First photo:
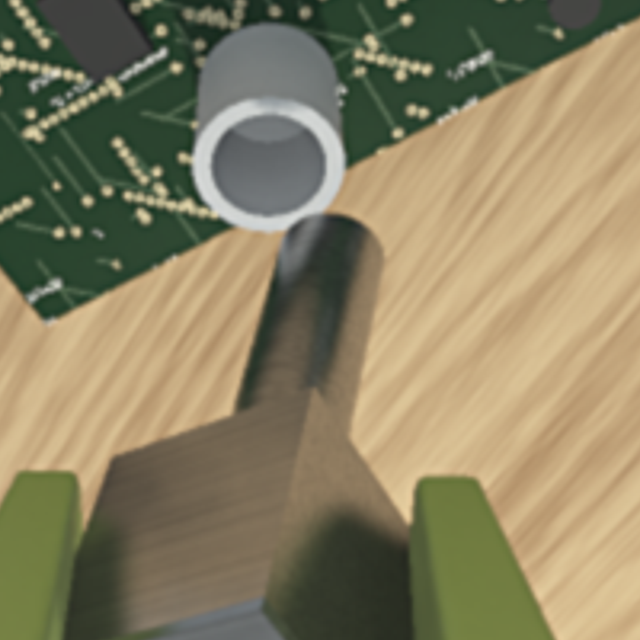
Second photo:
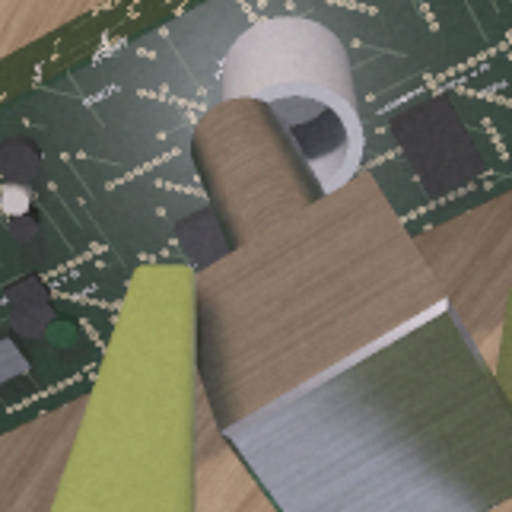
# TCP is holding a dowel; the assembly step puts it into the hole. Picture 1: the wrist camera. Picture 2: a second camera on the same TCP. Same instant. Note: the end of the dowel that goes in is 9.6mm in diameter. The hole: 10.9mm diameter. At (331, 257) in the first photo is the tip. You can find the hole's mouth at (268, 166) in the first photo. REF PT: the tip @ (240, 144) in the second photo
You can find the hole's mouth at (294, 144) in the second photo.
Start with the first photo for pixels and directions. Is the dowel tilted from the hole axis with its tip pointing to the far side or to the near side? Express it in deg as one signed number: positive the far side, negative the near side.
-3
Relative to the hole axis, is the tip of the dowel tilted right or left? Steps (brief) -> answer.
Tip at (331, 257)
30 mm back along its center line: (276, 482)
If it were straight, that would be at (345, 470)
The difference has a component of 69.7 px left
At about 13.29 px/mm, that's 69.7 / 13.29 = 5.2 mm
Its tail end leans asin(5.2 / 30) = 10° that way, so its tip points right
So: Right
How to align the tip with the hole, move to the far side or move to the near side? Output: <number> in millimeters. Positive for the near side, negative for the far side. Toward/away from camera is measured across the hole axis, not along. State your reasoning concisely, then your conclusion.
The first photo: tip at (331, 257), hole at (268, 166)
The second photo: tip at (240, 144), hole at (294, 144)
Let g be the gap along the axis, d the offset away from the first photo's camera, and s the offset to the right in the first photo
s ≈ 5.5 mm
In the first photo it looks 8.1 mm out along the axis: 0.48 g + 0.88 d - 0.03 s = 8.1
In the second photo it looks -0.6 mm out along the axis: 0.46 g - 0.88 d - 0.08 s = -0.6
Solving: g = 8.6 mm, d = 4.7 mm
So: 4.7
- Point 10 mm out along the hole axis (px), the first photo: (268, 222)
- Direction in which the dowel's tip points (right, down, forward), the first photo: [0.19, -0.63, 0.75]
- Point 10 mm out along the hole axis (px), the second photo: (299, 192)
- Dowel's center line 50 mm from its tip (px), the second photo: (381, 434)
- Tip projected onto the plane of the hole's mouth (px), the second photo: (238, 104)
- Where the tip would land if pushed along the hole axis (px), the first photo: (328, 208)
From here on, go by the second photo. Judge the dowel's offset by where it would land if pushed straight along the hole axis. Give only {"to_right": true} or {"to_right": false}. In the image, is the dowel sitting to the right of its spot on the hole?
{"to_right": false}
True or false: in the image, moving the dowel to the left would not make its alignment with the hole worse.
False
